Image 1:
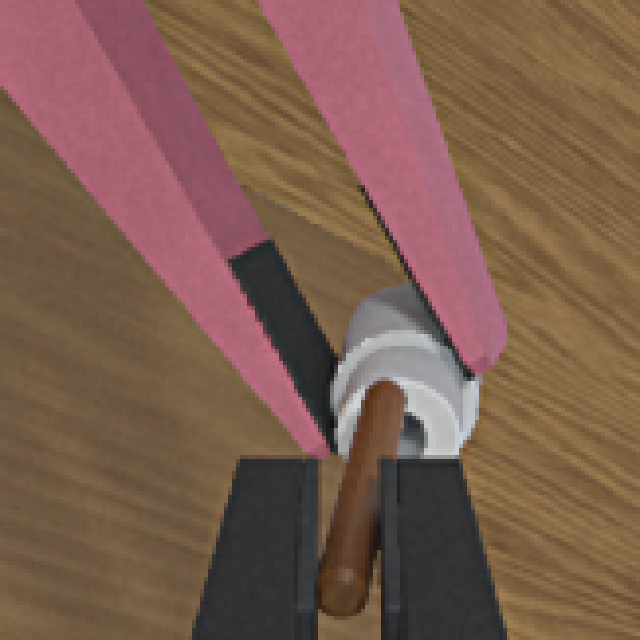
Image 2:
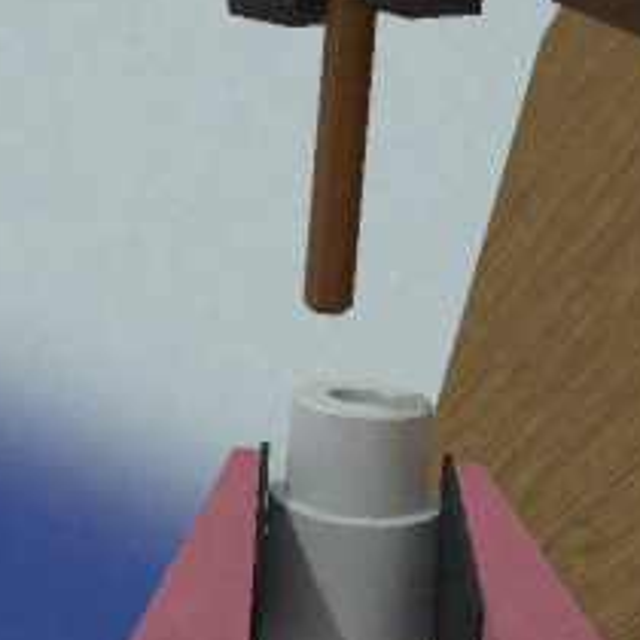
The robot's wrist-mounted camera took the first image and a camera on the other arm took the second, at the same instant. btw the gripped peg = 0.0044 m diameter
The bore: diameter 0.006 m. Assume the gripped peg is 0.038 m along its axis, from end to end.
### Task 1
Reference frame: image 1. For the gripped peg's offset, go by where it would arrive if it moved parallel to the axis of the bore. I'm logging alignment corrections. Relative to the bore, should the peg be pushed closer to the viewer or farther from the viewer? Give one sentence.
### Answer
It should be pushed farther from the viewer.
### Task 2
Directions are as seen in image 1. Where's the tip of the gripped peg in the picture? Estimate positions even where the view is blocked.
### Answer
[386, 397]
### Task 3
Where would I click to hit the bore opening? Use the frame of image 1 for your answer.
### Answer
[397, 438]
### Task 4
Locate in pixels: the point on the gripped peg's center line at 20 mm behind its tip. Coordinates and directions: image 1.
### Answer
[364, 491]
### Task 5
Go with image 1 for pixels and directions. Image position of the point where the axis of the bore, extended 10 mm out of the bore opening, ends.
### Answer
[390, 482]
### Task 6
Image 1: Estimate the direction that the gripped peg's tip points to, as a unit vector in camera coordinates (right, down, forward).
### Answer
[0.12, -0.19, 0.98]
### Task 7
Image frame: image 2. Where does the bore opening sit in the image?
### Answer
[362, 395]
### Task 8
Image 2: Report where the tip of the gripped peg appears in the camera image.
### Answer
[327, 311]
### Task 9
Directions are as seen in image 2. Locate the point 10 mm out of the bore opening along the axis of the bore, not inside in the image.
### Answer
[369, 287]
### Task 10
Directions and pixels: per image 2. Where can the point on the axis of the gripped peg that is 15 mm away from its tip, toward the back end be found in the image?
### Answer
[341, 138]
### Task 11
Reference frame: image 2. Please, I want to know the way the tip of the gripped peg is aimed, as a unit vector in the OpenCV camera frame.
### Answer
[-0.08, 1.00, 0.05]
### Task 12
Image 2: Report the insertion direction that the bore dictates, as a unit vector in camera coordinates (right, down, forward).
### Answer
[-0.06, 1.00, 0.04]
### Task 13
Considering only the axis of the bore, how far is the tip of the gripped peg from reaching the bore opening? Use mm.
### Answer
8.9 mm
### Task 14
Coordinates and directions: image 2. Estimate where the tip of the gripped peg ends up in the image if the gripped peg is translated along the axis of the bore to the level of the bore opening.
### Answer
[320, 413]
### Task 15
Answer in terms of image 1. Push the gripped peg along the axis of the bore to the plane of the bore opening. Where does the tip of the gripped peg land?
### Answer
[393, 361]
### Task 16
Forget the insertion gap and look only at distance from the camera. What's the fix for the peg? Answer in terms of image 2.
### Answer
Move it away from the camera.
